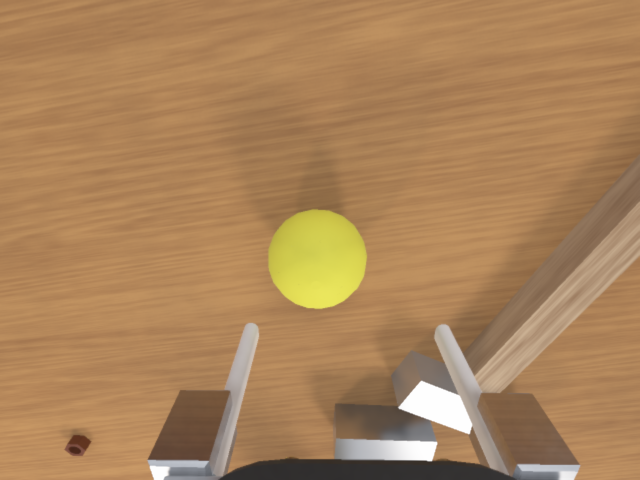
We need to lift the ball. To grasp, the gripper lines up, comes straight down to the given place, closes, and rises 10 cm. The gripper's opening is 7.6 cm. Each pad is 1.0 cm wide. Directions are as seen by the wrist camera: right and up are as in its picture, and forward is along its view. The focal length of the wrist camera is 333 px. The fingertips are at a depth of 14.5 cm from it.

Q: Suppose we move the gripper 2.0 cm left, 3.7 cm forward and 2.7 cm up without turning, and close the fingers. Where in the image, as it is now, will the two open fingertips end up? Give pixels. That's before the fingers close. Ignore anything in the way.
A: (235, 262) and (375, 262)

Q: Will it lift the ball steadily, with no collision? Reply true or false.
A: true

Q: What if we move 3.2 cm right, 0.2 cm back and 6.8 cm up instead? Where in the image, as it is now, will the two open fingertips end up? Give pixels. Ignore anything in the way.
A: (333, 172) and (510, 172)

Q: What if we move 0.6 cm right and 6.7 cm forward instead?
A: (288, 301) and (407, 302)

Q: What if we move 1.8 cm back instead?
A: (250, 342) and (450, 343)

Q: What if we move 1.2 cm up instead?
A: (259, 303) and (433, 304)
